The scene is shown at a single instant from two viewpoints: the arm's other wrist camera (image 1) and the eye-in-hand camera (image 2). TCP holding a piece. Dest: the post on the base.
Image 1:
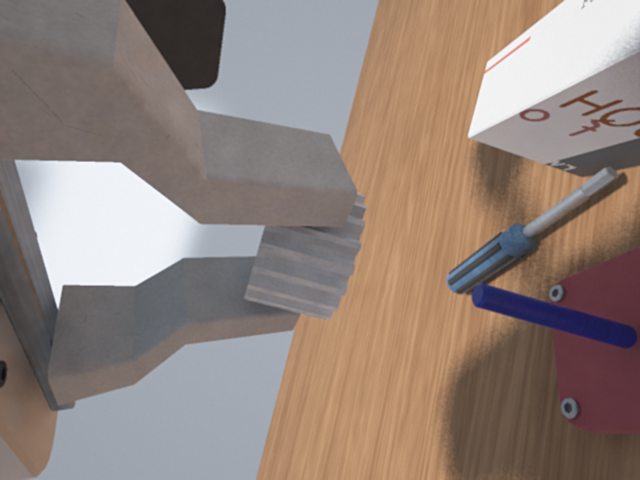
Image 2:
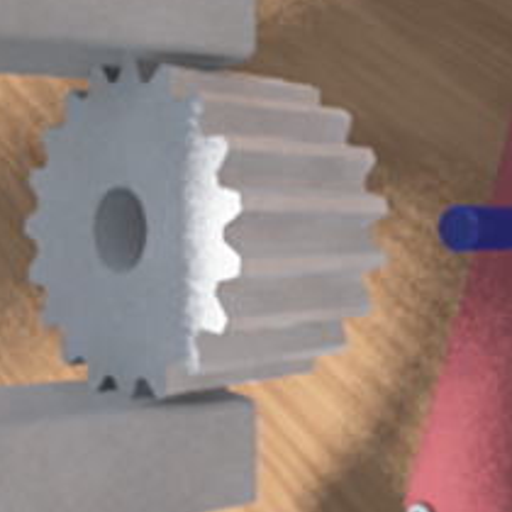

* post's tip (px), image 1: [477, 294]
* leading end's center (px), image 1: [341, 256]
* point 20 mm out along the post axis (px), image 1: [404, 274]
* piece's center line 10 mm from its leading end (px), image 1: [302, 244]
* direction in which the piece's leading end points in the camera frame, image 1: [0.95, 0.27, 0.14]
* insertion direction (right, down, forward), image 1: [0.95, 0.27, 0.14]
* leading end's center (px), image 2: [267, 228]
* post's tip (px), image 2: [454, 228]
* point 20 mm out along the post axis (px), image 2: [362, 229]
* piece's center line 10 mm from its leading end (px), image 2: [197, 229]
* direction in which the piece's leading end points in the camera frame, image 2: [0.70, 0.00, 0.71]
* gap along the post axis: 36.4 mm
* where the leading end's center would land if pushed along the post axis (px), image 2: [455, 227]
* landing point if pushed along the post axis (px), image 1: [476, 294]

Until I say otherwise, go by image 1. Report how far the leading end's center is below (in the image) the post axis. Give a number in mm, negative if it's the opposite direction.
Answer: 0.0
